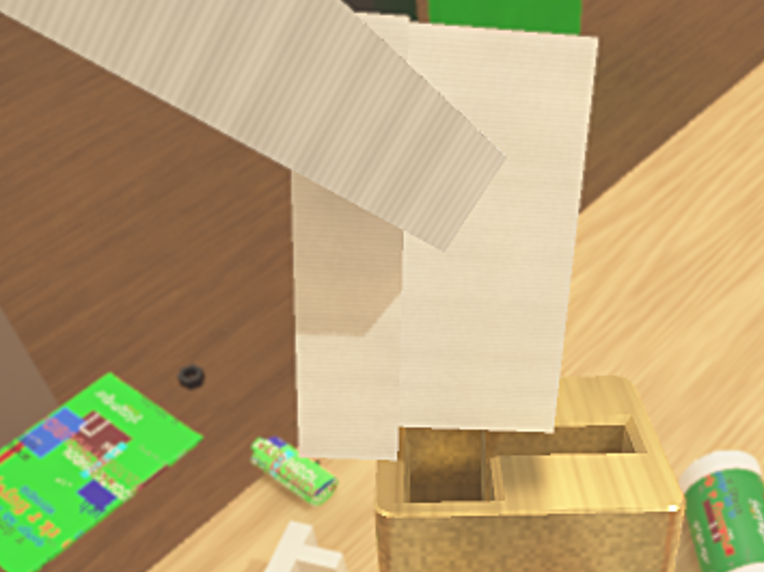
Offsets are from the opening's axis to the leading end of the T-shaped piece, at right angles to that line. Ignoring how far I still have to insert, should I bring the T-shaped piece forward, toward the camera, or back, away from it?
I should bring it back.
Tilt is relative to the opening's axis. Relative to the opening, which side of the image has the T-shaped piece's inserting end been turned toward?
Left
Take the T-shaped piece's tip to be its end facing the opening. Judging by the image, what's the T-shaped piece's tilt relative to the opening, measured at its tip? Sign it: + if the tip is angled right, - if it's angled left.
-3°
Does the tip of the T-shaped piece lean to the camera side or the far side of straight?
It leans to the camera side, by 8°.
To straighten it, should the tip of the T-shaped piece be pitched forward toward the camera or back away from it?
The tip should be pitched back away from the camera.
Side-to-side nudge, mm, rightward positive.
11 mm
